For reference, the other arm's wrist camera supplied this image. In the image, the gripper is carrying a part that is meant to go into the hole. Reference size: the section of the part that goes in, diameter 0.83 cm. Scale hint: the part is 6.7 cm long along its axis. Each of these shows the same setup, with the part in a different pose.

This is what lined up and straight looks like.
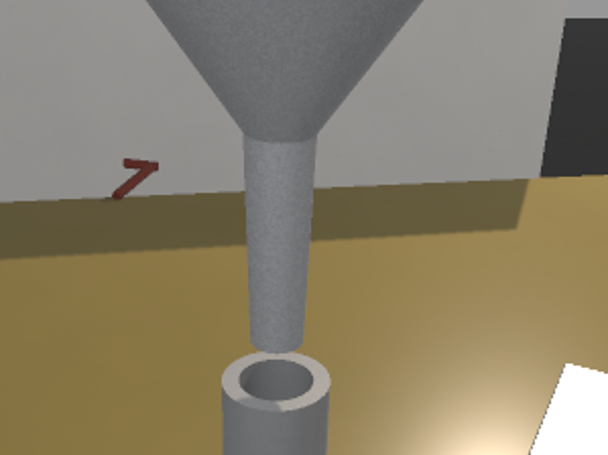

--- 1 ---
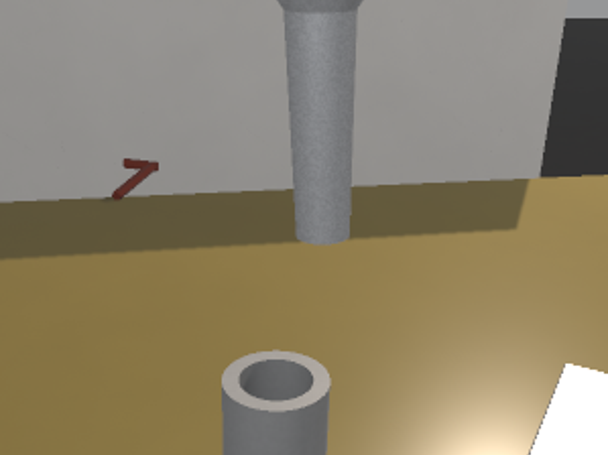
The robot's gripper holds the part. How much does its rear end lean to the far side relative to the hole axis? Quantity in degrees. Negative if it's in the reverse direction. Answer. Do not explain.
4
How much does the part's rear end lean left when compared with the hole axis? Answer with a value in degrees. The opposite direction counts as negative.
3

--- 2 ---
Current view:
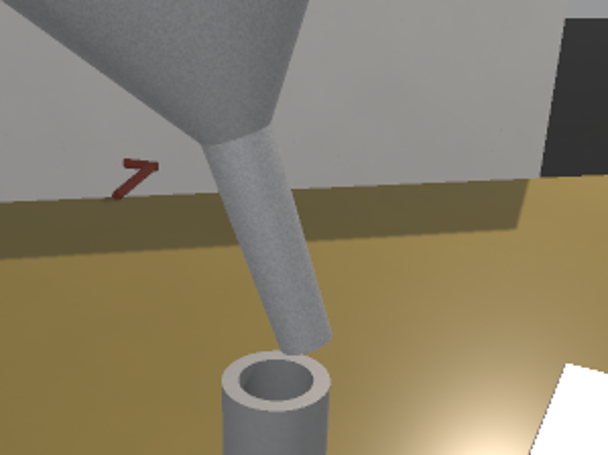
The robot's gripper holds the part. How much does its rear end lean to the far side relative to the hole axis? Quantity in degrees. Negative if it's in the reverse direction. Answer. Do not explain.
5
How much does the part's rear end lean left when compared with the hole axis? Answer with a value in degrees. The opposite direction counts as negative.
18

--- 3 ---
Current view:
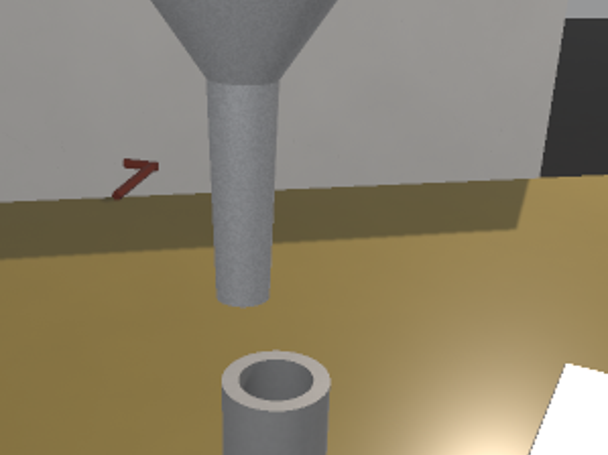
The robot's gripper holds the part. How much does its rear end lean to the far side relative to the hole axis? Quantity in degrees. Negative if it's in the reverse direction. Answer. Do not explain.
4
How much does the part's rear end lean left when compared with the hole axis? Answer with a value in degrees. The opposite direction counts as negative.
0

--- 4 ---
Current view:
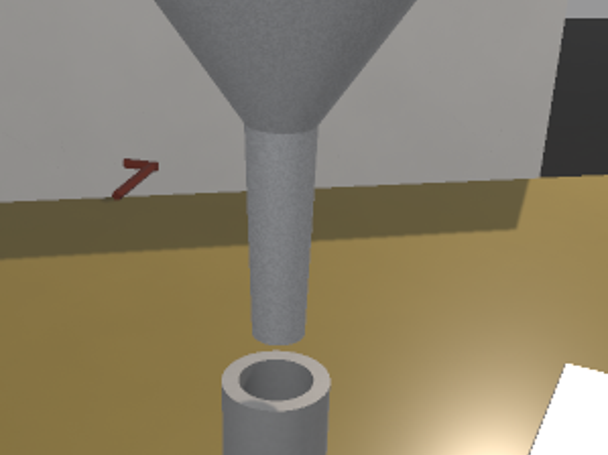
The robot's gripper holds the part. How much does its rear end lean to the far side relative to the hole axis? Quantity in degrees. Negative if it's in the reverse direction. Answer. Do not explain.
0
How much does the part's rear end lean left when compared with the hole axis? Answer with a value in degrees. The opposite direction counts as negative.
0
